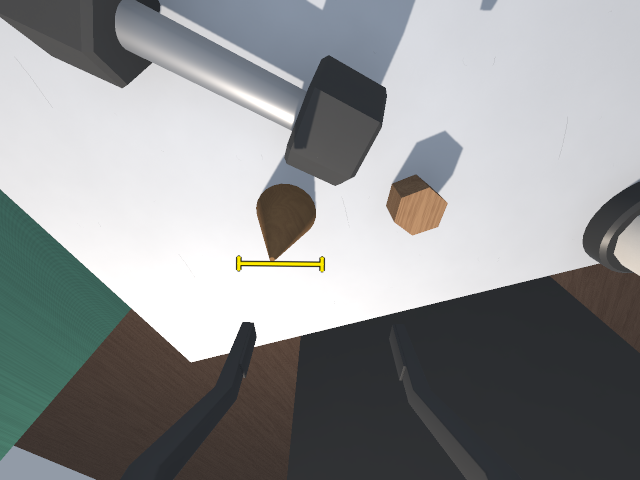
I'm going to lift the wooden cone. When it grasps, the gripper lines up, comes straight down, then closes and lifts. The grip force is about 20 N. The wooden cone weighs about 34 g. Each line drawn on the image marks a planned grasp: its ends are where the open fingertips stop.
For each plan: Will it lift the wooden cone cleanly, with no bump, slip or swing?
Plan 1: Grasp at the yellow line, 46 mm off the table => No
